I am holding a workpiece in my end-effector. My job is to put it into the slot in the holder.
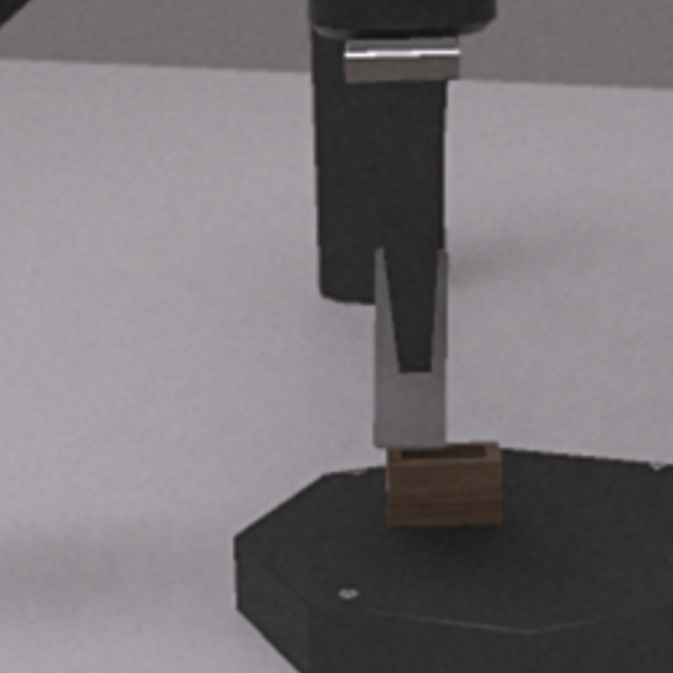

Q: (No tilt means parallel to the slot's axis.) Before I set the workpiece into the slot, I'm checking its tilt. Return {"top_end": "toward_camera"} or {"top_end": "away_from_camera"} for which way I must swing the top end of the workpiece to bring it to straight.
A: {"top_end": "toward_camera"}
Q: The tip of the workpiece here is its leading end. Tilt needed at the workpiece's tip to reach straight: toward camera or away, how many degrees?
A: Away, 10°
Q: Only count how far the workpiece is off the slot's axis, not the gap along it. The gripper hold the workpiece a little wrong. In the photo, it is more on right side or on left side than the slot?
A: Left side
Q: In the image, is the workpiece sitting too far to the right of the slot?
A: No
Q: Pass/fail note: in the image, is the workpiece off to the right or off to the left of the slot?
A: Off to the left
